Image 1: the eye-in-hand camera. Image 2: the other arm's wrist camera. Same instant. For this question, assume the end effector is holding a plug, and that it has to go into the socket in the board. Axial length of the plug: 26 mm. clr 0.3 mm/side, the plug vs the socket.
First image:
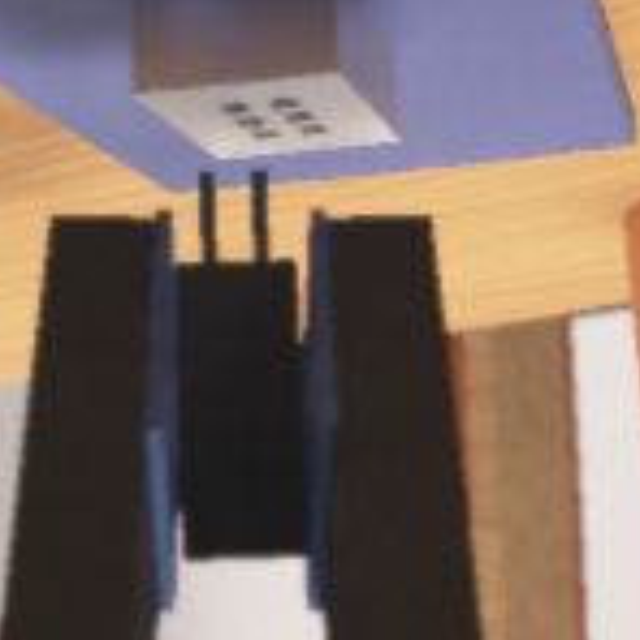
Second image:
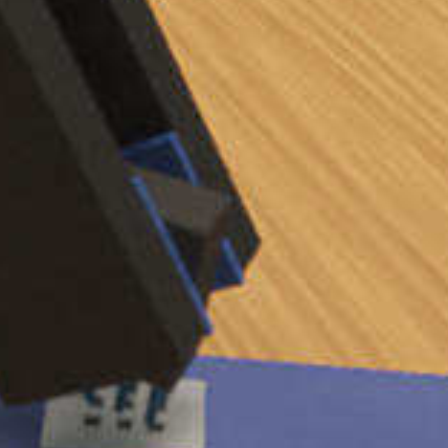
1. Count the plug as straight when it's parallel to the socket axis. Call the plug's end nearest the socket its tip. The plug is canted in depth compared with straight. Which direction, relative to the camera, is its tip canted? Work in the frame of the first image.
Toward the camera
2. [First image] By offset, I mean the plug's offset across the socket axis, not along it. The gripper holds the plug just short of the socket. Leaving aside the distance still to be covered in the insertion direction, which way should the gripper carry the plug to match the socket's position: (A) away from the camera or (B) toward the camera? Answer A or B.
B
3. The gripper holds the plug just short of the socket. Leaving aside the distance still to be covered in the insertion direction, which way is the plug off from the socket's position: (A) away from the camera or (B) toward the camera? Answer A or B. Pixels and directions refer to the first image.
A
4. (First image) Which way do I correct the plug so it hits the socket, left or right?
right
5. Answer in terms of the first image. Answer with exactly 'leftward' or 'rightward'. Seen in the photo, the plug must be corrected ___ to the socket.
rightward
